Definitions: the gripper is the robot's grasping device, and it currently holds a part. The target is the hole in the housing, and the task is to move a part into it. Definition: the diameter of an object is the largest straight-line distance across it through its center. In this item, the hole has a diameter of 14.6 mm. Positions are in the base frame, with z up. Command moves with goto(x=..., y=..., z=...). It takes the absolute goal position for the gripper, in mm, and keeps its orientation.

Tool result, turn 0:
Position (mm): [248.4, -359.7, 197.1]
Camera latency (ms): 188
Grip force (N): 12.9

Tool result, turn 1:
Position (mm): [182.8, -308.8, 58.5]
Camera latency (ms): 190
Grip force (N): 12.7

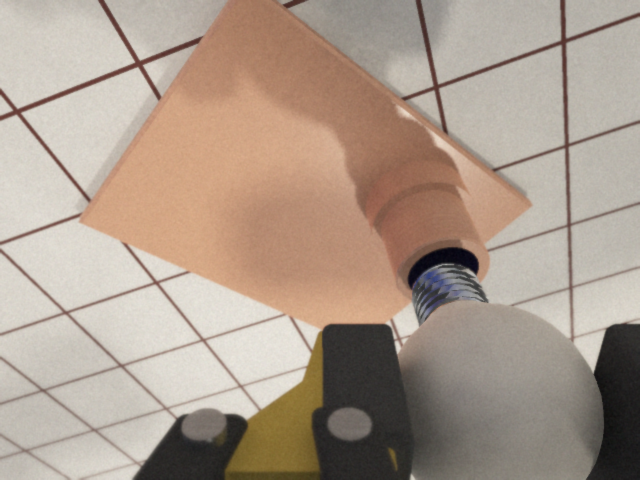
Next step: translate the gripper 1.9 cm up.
goto(x=182.8, y=-308.8, z=77.5)
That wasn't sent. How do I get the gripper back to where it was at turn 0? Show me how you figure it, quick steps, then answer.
Now at [182.8, -308.8, 58.5]
Move by [65.6, -50.9, 138.6]
x: 182.8 + 65.6 = 248.4
y: -308.8 - 50.9 = -359.7
z: 58.5 + 138.6 = 197.1
Final answer: goto(x=248.4, y=-359.7, z=197.1)
